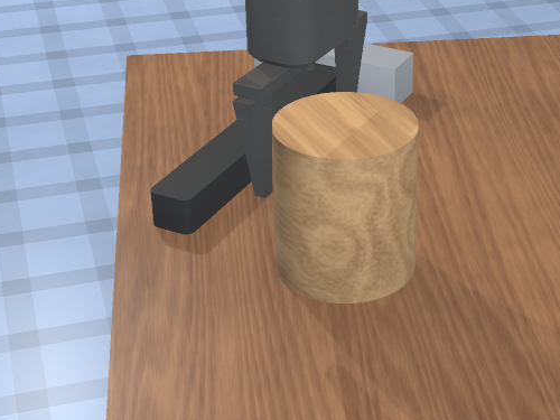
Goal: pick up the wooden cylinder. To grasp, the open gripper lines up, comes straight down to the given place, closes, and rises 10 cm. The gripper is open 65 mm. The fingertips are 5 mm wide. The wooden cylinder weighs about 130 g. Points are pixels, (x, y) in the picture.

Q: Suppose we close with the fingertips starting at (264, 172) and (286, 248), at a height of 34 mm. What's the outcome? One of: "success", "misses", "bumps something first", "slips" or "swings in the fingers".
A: slips
